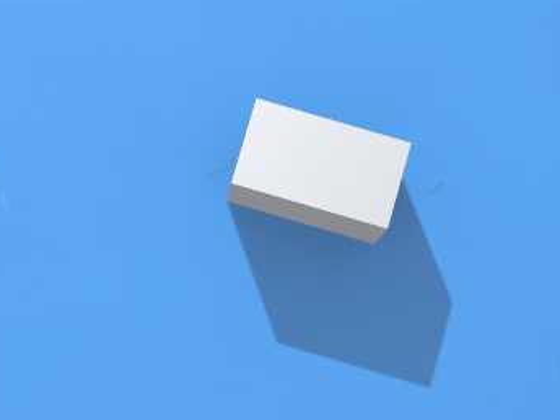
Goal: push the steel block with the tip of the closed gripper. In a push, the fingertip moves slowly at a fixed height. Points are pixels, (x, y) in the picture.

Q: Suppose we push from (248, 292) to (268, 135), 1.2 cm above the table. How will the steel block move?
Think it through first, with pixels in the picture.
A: In the picture, it goes mostly up.
The center of mass is at (316, 172).
The push's line passes left of the center of mass.
Pushing up, left of the center of mass, turns it clockwise.
Answer: It slides, and turns clockwise by about 40° (seen from above).
